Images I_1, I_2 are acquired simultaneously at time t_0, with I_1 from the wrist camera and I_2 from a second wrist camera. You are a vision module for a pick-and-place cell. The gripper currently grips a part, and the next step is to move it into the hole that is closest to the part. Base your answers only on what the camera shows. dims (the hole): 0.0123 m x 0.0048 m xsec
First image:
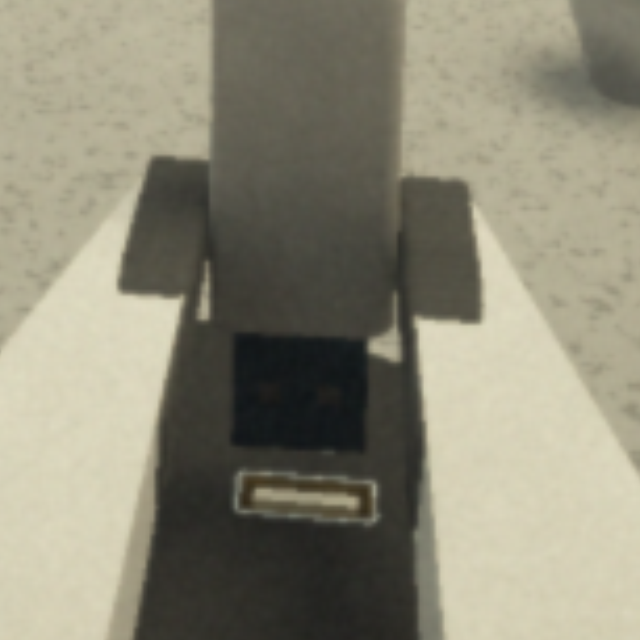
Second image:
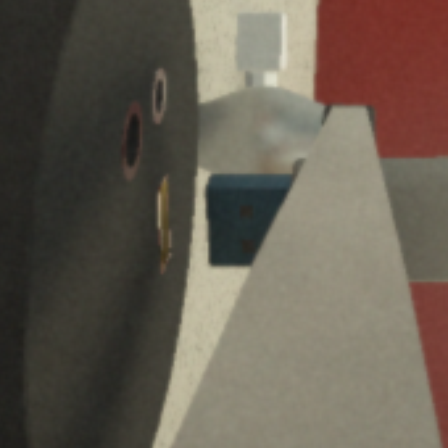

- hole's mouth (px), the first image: (306, 496)
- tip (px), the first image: (298, 435)
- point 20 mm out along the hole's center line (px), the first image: (318, 298)
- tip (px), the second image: (209, 220)
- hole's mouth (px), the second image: (163, 224)
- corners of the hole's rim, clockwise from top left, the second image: (166, 176), (169, 253), (161, 273), (158, 192)
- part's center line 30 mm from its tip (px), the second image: (423, 219)
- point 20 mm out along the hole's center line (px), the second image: (305, 228)
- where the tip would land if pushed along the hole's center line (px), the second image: (163, 219)
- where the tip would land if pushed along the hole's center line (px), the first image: (295, 499)
